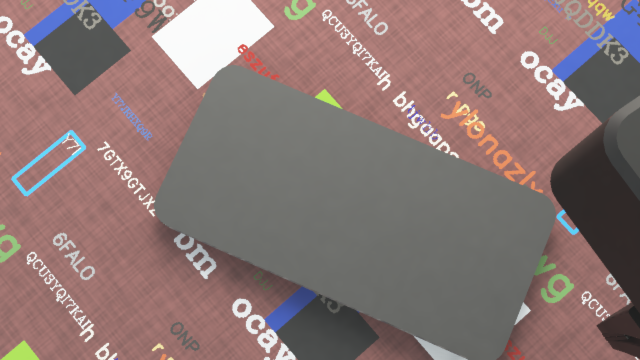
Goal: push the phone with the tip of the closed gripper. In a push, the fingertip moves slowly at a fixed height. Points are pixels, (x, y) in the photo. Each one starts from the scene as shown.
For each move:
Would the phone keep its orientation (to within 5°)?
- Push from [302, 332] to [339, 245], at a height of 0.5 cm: Yes
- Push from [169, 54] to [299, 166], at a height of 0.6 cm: Yes
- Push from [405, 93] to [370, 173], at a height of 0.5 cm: Yes
